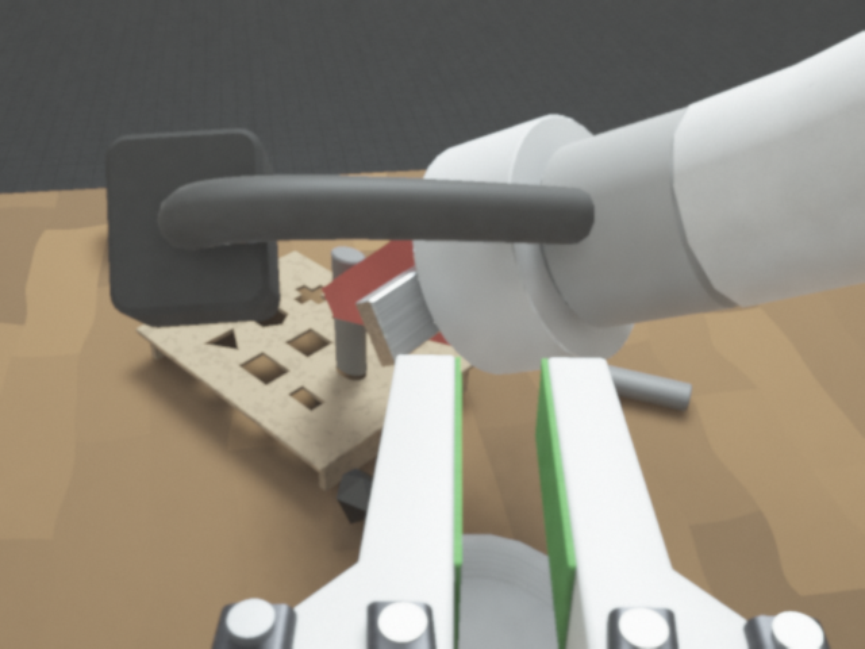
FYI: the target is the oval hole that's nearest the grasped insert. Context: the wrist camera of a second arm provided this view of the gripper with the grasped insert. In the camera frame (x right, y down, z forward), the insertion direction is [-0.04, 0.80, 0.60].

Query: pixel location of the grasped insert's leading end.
(351, 367)
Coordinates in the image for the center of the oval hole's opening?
(351, 370)
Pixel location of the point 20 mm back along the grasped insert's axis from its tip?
(350, 322)
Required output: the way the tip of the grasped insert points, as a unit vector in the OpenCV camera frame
[-0.03, 0.79, 0.62]
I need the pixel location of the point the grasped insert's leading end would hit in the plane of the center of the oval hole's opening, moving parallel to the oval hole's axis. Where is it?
(351, 372)
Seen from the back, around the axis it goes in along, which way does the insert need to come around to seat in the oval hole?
Clockwise
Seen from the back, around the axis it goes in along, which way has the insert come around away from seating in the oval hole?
Counterclockwise
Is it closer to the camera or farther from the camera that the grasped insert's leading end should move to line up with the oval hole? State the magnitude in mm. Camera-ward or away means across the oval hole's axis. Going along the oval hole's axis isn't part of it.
1 mm farther
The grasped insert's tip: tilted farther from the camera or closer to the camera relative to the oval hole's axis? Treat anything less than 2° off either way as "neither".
neither
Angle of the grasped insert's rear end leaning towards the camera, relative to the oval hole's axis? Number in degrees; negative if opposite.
1
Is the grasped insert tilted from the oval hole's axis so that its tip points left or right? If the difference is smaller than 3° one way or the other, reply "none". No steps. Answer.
none
